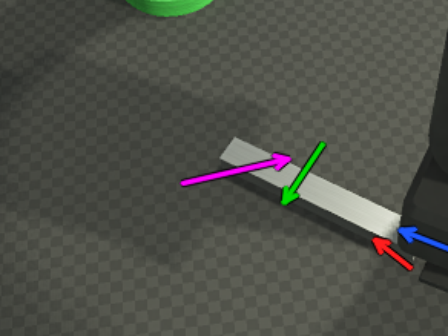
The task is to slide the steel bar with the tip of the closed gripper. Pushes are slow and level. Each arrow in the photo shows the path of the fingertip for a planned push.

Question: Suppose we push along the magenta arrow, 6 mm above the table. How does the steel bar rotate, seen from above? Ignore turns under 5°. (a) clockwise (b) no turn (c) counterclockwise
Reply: a
